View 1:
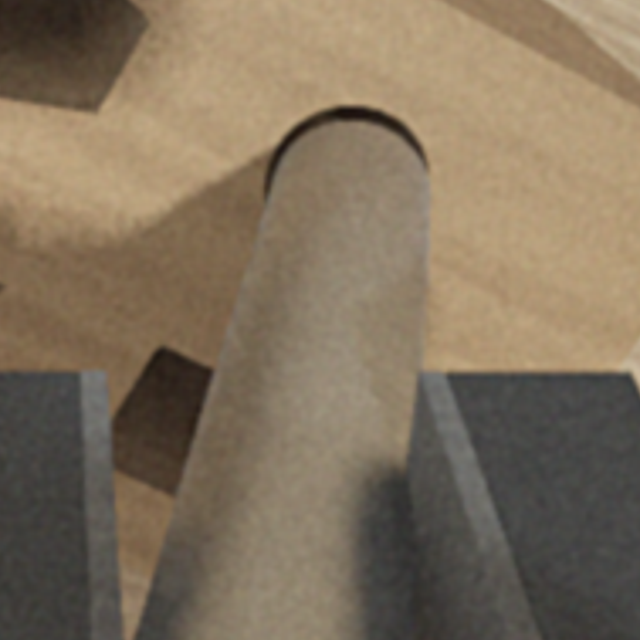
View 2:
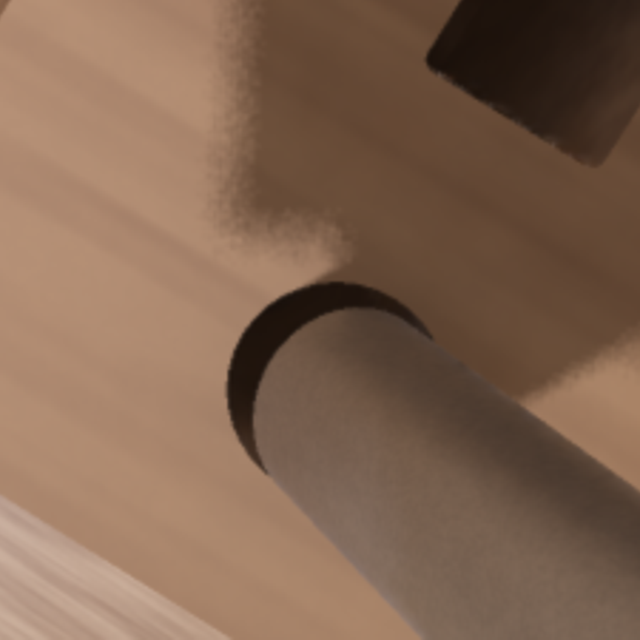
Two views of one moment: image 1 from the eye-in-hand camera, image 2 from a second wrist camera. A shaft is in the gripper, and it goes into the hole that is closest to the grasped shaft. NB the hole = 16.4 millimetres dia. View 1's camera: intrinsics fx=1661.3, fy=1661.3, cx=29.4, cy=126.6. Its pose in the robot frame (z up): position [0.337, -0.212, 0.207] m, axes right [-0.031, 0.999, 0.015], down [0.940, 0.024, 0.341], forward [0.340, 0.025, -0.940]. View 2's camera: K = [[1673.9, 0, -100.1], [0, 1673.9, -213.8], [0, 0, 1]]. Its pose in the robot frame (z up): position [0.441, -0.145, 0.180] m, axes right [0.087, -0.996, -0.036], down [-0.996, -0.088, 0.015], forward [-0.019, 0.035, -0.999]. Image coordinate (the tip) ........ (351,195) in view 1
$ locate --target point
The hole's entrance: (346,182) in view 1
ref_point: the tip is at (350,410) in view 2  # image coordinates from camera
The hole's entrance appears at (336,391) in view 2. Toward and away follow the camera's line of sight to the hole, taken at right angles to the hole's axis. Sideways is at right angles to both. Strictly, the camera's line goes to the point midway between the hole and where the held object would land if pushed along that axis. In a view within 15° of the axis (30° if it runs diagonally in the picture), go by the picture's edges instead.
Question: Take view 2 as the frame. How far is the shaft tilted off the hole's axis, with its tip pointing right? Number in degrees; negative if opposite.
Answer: -11
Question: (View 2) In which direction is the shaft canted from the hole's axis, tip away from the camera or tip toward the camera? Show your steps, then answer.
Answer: Tip at (350,410)
20 mm back along its center line: (507,548)
If it were straight, that would be at (427,538)
The difference has a component of 54.3 px away from the camera
At about 16.54 px/mm, that's 54.3 / 16.54 = 3.3 mm
Its tail end leans asin(3.3 / 20) = 9° that way, so its tip points toward the camera
So: toward
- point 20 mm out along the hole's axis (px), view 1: (390,267)
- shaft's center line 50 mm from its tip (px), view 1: (308,443)
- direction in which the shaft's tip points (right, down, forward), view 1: [0.24, -0.31, 0.92]
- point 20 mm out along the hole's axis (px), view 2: (408,511)
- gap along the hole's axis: 3.5 mm
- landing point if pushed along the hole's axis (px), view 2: (339,392)
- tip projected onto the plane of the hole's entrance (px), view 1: (344,182)
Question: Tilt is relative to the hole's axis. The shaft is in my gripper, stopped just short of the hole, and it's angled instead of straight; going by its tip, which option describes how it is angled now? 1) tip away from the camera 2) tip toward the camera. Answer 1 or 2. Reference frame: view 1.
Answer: 1
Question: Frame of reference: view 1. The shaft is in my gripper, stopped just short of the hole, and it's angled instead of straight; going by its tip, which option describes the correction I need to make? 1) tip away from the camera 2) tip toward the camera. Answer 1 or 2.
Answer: 2
